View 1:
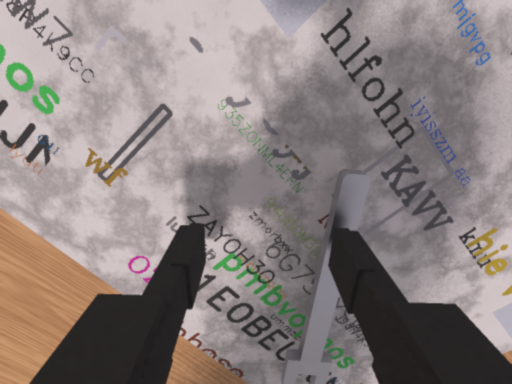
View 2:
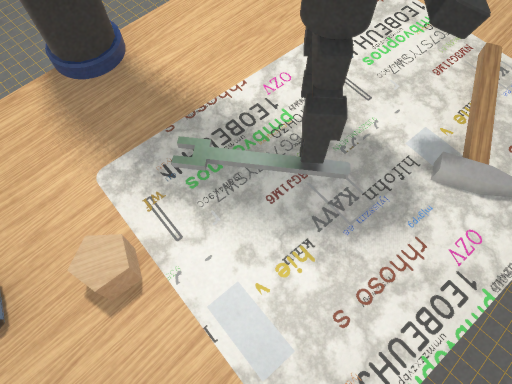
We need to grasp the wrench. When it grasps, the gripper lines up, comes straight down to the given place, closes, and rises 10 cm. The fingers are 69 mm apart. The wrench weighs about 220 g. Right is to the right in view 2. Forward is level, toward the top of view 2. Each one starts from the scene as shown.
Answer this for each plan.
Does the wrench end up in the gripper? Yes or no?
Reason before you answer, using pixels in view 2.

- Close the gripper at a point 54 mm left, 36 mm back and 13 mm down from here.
Open fingertips: (258, 189) and (263, 132)
Their height above the table: 5 mm
Way in: clear.
The fingers overlap it by 4 mm from their tips.
Width at the pads: 15 mm
Once gripped, the pads press on it head-on.
Weight: about 220 g
Center of mass: (253, 160), 8 mm horizontally from the middle of where it's gripped
The pads can hold that.
Answer: Yes

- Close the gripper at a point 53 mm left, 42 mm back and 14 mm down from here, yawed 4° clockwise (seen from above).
Open fingertips: (257, 194) and (266, 138)
Their height above the table: 4 mm
Way in: clear.
The fingers overlap it by 5 mm from their tips.
Width at the pads: 15 mm
Once gripped, the pads press on it head-on.
Weight: about 220 g
Center of mass: (253, 160), 10 mm horizontally from the middle of where it's gripped
The pads can hold that.
Answer: Yes

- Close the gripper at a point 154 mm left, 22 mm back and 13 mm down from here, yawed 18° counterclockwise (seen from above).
Open fingertips: (162, 123) and (170, 176)
Their height above the table: 5 mm
Way in: clear.
The fingers overlap it by 4 mm from their tips.
They meet a corner or a slope.
That's too steep for friction to hold.
Answer: No

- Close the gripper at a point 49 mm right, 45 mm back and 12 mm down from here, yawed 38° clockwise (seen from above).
Open fingertips: (342, 188) and (381, 145)
Their height above the table: 6 mm
Way in: clear.
The fingers overlap it by 3 mm from their tips.
They only catch its edge, so the first finger pushes it aside.
Answer: No

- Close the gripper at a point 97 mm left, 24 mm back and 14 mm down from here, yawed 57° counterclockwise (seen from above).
Open fingertips: (195, 134) and (246, 167)
Their height above the table: 5 mm
Way in: a finger hits the wrench at (258, 161).
Answer: No

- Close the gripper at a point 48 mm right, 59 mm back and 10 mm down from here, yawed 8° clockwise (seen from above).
Open fingertips: (360, 208) and (366, 149)
Their height above the table: 8 mm
Way in: clear.
Between the pads: nothing. They close 2 mm to the side of it.
Answer: No

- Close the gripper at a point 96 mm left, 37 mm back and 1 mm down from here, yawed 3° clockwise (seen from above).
Open fingertips: (213, 184) and (225, 126)
Their height above the table: 17 mm
Way in: clear.
Between the pads: nothing. They close 9 mm short of it.
Answer: No

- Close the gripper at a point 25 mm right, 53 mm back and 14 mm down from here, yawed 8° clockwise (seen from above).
Open fingertips: (335, 205) and (342, 147)
Their height above the table: 4 mm
Way in: clear.
The fingers overlap it by 5 mm from their tips.
Width at the pads: 15 mm
Once gripped, the pads press on it head-on.
Weight: about 220 g
Center of mass: (253, 160), 90 mm horizontally from the middle of where it's gripped
The pads can hold that.
Answer: Yes
